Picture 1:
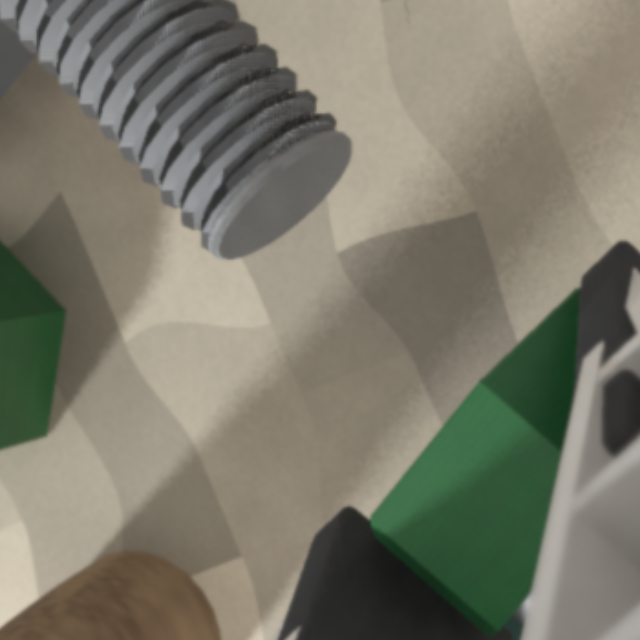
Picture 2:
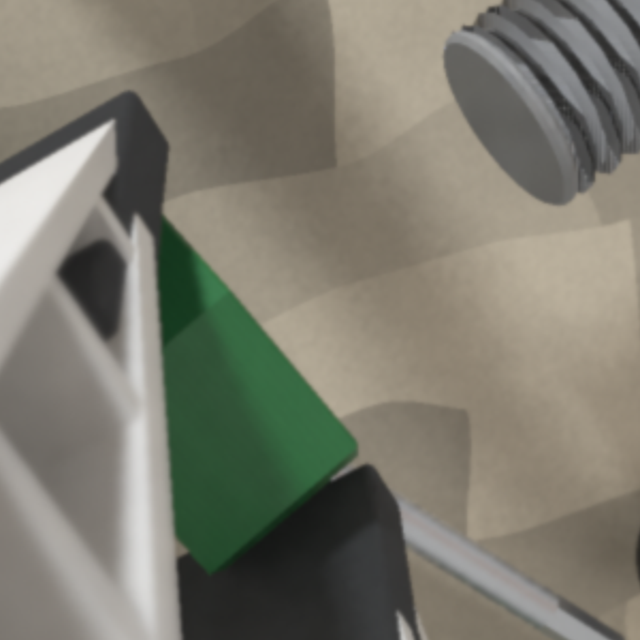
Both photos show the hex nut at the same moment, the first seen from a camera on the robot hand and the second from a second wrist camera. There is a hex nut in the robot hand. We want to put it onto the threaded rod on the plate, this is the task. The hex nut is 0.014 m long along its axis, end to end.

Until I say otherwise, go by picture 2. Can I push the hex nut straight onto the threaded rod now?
Not yet. Swing the hex nut's tail end 5° toward the top of the picture and 6° toward the viewer, pivoting on its leading end. Shift the hex nut 0.0007 m away from the viewer. Then slide it straight on.
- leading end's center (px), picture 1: [471, 415]
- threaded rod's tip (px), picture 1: [286, 201]
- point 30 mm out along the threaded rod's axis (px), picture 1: [519, 464]
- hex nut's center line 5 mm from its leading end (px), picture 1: [516, 454]
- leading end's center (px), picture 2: [246, 316]
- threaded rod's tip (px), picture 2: [502, 124]
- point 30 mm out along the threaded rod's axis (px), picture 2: [180, 358]
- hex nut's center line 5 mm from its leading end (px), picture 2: [194, 360]
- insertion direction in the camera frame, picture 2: [0.80, -0.59, 0.11]
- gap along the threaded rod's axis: 0.0243 m
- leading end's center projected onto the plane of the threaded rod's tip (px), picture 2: [507, 126]
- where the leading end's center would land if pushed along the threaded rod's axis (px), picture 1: [282, 201]
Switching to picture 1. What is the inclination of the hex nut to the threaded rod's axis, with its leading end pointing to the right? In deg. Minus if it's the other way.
-8
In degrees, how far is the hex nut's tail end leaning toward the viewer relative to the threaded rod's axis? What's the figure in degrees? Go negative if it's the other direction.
-1
